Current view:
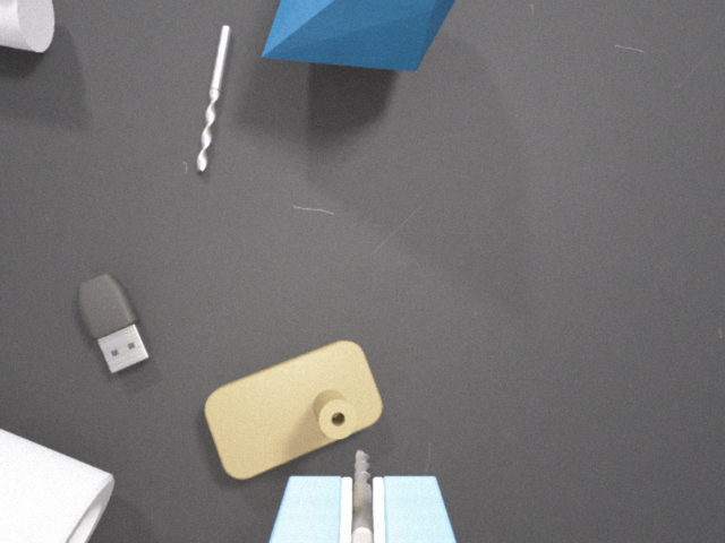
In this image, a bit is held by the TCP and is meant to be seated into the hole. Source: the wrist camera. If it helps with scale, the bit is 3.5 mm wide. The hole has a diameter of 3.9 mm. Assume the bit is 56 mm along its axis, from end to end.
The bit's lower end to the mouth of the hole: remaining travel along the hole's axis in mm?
Can't tell exactly when looking along the axis: about 1 to 16 mm. A side view would settle it.

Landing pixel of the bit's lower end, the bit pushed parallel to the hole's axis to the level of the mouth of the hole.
x=357, y=447

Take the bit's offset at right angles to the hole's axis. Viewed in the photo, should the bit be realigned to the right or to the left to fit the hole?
Left

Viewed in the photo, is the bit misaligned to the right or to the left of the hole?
Right

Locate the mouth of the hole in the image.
x=338, y=419

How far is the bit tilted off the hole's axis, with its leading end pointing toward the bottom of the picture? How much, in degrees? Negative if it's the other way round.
+1

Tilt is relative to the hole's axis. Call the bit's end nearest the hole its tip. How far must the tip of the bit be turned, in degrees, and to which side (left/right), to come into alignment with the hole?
10 degrees, left

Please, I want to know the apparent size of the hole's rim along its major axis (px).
14

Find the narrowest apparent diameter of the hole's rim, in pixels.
14

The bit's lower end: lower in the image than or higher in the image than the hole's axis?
lower

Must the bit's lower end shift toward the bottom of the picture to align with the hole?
no

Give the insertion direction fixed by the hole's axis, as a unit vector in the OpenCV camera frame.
[-0.17, 0.12, 0.98]

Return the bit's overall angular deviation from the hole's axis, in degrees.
10
